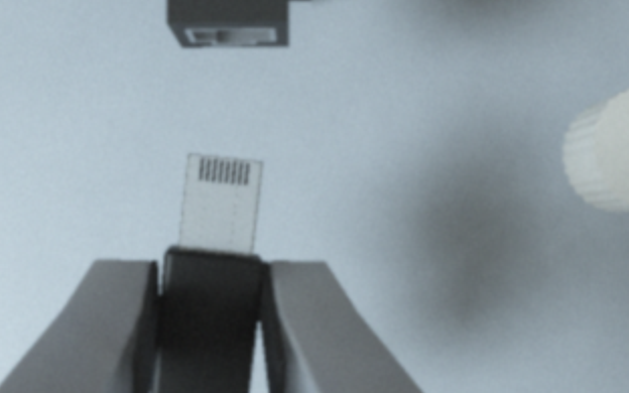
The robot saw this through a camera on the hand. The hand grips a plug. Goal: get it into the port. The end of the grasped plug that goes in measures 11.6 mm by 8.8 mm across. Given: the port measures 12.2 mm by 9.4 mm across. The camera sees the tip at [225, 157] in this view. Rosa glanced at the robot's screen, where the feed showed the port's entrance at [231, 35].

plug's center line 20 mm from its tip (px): [211, 283]
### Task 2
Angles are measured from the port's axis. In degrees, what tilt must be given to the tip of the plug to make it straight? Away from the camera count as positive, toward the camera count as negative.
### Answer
+3°
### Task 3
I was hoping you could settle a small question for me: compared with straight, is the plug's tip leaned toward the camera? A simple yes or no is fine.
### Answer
Yes
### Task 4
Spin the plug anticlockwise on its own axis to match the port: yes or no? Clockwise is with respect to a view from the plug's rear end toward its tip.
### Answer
yes
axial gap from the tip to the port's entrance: 19.7 mm
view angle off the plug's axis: 88°
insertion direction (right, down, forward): [0.01, -1.00, -0.07]
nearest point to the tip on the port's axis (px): [231, 157]
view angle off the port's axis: 77°
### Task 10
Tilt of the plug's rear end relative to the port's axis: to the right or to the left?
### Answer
left
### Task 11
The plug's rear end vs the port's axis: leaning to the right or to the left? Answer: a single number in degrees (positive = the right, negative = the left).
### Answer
-6
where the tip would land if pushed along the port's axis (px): [225, 35]
